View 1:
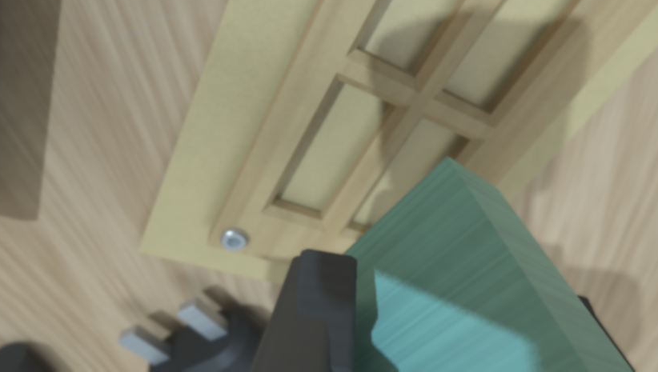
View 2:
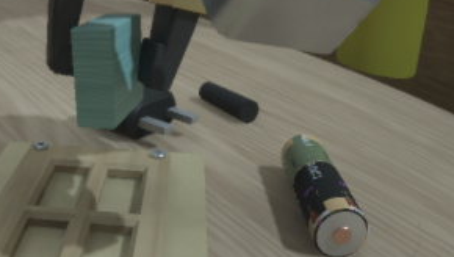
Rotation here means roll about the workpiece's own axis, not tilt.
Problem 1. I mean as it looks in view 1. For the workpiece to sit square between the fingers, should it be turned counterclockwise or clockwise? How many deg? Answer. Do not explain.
counterclockwise, 29°
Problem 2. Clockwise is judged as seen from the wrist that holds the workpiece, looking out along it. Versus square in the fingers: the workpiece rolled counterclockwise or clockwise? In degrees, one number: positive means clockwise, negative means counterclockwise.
29
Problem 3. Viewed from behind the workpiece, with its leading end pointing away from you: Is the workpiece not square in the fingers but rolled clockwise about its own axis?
yes
